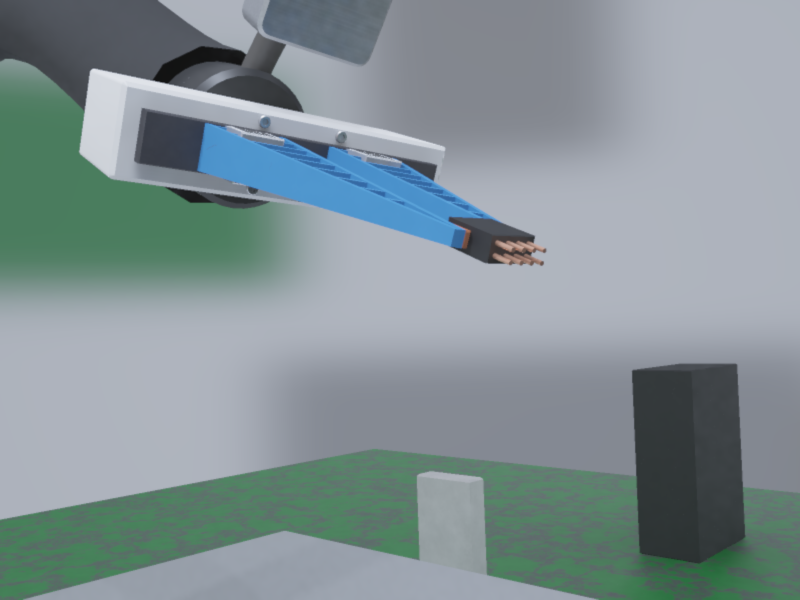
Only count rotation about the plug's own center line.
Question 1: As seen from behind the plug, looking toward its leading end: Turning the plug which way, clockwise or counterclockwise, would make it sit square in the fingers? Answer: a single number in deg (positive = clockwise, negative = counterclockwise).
-5
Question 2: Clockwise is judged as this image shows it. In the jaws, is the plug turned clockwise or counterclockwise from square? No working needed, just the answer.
Counterclockwise
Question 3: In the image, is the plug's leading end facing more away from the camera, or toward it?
Toward
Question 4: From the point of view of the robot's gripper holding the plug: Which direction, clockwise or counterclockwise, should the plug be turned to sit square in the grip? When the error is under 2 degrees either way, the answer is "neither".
Counterclockwise
